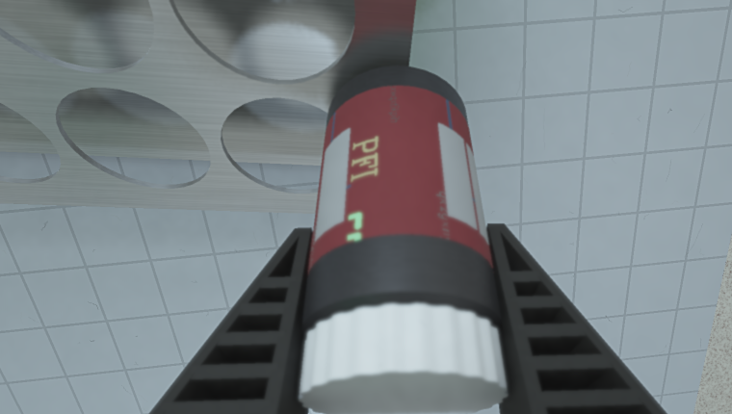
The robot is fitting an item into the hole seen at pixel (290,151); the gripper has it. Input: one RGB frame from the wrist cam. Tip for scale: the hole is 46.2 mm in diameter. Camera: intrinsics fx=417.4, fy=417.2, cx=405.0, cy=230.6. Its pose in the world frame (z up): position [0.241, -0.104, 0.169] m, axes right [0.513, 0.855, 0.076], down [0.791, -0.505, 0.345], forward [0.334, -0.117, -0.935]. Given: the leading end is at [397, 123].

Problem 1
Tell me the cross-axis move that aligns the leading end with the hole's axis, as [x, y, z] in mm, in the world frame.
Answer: [-8.8, -38.3, -10.2]
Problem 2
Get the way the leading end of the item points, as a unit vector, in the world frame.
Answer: [-0.47, 0.32, -0.82]
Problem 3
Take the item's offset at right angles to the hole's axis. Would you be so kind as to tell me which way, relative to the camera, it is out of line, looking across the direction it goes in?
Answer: Toward the camera
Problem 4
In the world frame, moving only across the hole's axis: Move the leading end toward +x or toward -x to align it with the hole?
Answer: -x
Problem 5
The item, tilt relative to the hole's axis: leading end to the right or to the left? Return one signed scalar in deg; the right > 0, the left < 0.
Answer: 0
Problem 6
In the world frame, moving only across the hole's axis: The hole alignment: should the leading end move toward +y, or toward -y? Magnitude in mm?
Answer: 38 mm -y
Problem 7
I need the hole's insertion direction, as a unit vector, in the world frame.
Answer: [-0.48, 0.33, -0.82]
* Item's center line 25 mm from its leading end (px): [398, 181]
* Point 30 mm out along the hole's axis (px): [278, 220]
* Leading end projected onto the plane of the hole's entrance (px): [397, 118]
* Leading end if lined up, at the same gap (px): [289, 157]
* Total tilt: 0°
